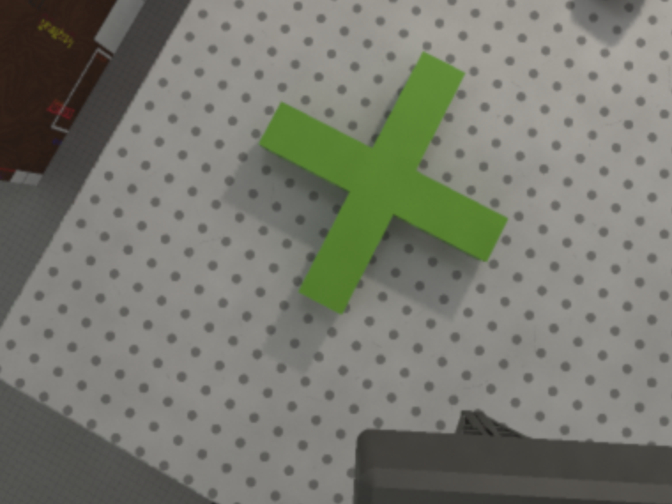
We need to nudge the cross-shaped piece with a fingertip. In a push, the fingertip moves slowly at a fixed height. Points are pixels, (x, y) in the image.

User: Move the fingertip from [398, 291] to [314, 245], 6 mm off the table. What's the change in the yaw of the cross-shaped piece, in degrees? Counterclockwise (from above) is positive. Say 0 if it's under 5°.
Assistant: -27
